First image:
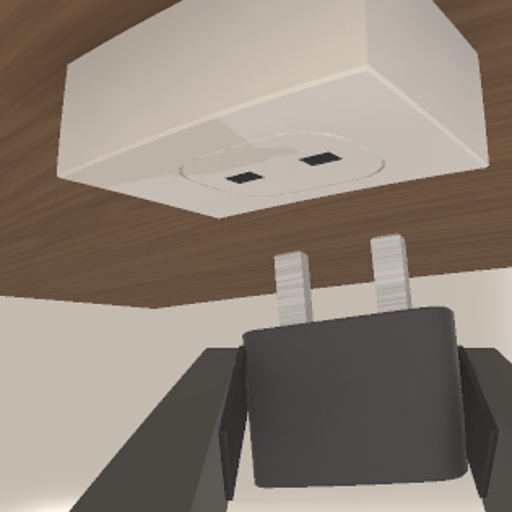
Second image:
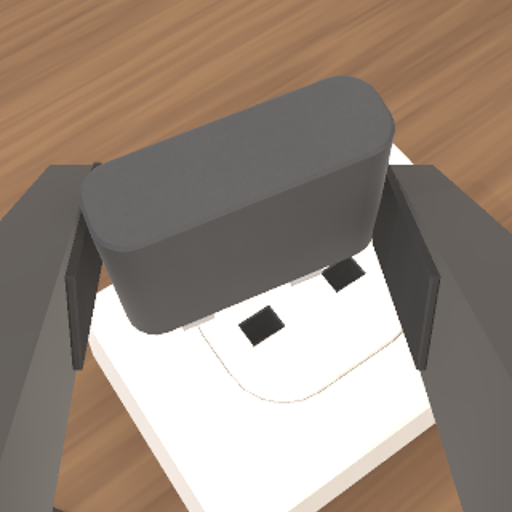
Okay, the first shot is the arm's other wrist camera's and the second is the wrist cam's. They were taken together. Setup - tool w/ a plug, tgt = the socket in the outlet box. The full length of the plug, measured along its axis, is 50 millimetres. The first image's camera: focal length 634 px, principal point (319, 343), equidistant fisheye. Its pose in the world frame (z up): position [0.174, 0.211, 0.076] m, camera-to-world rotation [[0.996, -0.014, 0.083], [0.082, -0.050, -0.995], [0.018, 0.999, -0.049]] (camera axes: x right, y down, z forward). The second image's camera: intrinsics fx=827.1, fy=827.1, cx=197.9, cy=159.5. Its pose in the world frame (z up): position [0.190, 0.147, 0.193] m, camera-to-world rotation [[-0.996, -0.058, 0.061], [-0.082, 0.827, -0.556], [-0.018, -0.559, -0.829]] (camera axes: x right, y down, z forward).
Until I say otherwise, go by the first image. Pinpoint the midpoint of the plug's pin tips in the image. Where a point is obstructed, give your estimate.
(337, 245)

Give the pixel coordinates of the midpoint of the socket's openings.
(280, 168)

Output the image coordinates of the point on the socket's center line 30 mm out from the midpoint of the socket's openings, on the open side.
(281, 296)

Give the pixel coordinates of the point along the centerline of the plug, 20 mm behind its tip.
(346, 338)

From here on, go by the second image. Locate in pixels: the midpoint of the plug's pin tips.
(249, 294)

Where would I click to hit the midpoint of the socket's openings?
(303, 298)

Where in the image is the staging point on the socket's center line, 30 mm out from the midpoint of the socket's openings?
(317, 230)

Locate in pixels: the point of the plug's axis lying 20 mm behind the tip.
(245, 249)

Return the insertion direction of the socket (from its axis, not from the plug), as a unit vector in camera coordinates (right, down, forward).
[0.02, 0.56, 0.83]

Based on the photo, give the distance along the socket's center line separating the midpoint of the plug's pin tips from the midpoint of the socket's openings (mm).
20.3 mm

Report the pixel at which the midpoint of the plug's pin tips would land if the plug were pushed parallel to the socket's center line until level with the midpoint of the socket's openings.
(246, 335)

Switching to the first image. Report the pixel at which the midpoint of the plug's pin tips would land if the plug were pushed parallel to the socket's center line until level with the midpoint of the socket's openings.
(335, 155)

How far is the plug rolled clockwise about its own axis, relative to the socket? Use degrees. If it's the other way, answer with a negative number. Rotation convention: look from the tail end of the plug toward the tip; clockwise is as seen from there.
12

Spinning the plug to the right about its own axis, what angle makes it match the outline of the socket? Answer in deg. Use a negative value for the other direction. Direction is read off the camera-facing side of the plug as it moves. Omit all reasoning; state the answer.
-12

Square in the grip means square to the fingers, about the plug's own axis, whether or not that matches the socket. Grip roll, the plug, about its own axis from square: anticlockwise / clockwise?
anticlockwise

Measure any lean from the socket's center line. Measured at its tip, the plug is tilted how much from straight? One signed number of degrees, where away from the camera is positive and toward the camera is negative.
+2°

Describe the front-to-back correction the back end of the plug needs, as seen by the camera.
Leaning away from the camera

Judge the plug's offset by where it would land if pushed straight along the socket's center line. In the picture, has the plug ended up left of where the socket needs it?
No

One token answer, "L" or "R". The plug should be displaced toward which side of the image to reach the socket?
L

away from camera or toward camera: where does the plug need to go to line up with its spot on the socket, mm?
away from camera, 8.4 mm

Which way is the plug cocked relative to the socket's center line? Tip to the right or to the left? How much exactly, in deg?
left, 4 deg

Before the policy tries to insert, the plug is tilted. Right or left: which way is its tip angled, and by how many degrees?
Left, 4 degrees

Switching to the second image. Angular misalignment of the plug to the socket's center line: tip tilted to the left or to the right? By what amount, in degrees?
right, 3 deg

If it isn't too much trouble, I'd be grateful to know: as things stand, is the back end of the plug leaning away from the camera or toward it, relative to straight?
Toward

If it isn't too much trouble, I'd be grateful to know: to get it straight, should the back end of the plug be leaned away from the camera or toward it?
Away

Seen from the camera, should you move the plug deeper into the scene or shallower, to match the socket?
Deeper
